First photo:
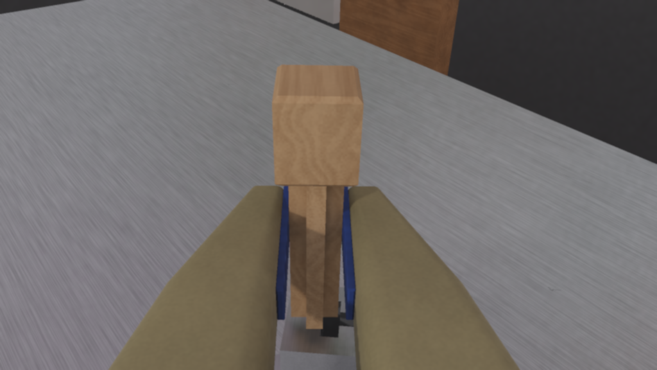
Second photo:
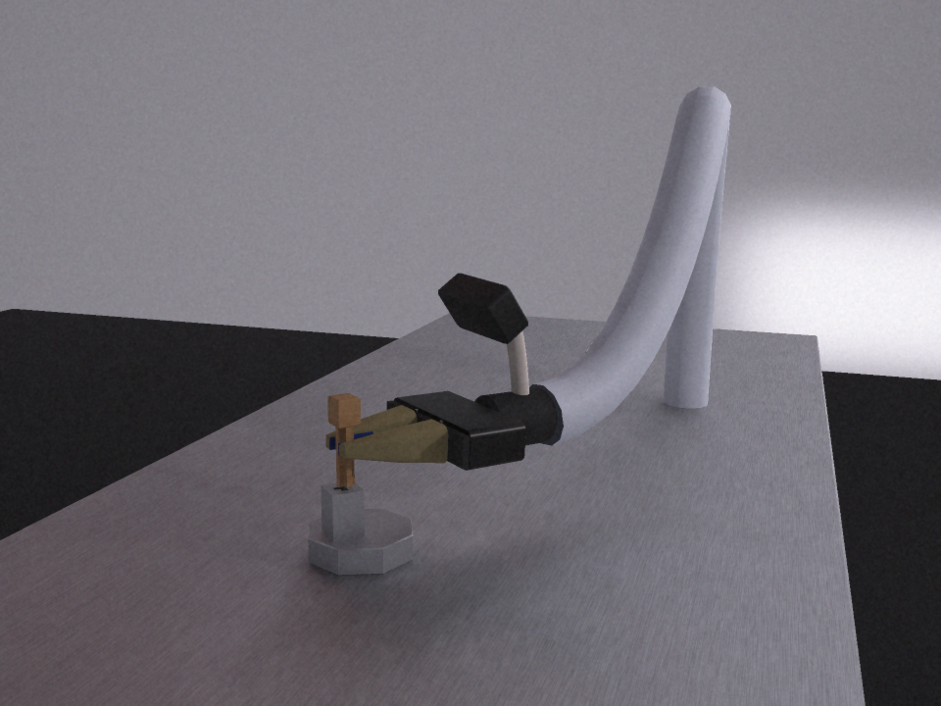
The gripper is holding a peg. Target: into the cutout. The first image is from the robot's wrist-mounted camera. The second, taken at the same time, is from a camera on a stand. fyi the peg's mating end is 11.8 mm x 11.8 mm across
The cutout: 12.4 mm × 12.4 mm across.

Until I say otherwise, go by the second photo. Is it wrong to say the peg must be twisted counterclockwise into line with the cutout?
Yes
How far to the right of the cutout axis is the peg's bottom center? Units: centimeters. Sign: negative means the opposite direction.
+0.24
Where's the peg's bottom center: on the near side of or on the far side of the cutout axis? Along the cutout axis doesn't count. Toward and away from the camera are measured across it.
Near side
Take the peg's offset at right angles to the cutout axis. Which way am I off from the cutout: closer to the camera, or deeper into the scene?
Closer to the camera.
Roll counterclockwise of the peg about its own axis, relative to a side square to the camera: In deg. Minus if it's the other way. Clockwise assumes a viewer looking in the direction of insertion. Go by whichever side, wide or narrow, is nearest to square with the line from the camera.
+26.1
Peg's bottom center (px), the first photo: [314, 311]
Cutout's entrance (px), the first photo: [330, 318]
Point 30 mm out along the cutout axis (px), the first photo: [334, 227]
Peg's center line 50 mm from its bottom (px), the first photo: [316, 138]
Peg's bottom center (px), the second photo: [345, 484]
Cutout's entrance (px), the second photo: [342, 487]
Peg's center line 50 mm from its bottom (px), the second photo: [344, 415]
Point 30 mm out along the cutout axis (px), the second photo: [341, 446]
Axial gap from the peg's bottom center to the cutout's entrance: 0.32 cm
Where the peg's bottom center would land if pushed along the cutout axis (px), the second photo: [345, 489]
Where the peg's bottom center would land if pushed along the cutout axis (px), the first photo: [314, 319]
